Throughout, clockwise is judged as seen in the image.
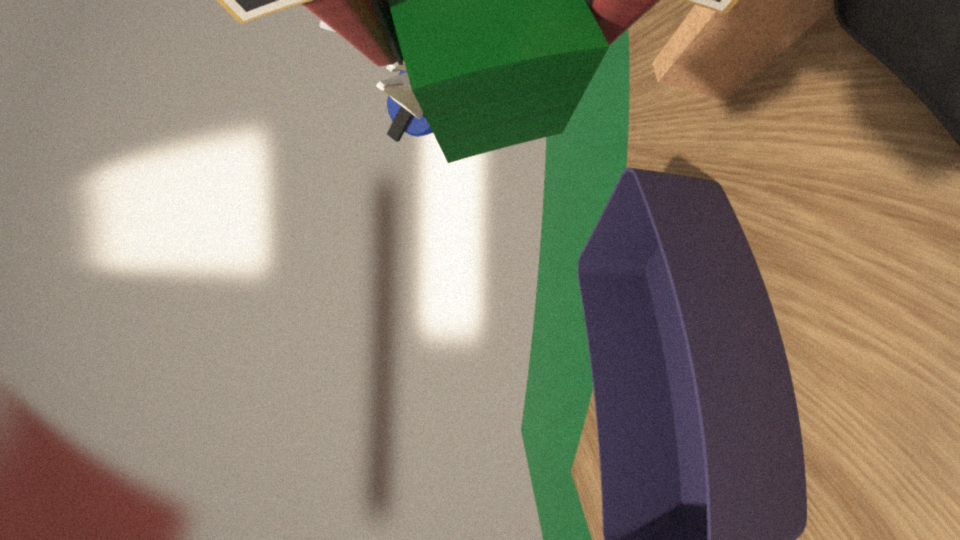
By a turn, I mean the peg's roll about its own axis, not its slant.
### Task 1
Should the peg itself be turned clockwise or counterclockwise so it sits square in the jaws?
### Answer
clockwise
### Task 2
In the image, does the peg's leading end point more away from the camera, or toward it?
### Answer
away
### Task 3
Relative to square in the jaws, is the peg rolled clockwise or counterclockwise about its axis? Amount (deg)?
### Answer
counterclockwise, 15 degrees
